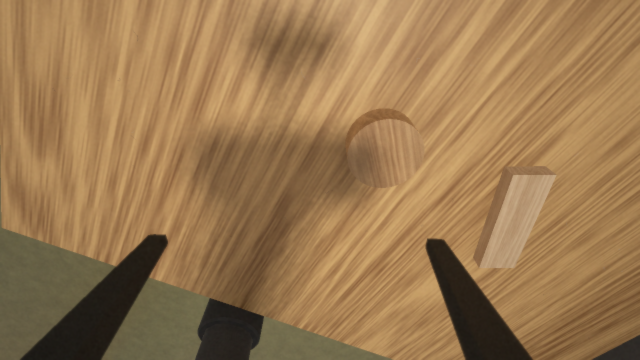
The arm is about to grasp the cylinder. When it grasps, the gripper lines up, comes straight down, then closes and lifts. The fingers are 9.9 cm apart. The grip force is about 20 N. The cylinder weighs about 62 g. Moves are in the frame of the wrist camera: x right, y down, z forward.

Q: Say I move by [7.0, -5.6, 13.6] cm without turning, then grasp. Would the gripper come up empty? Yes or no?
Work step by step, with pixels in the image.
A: Open fingertips: [333, 139] and [452, 140]
Their height above the table: 3.8 cm
Way in: clear.
Between the pads: nothing. They close 0.9 cm short of it.
Answer: Yes
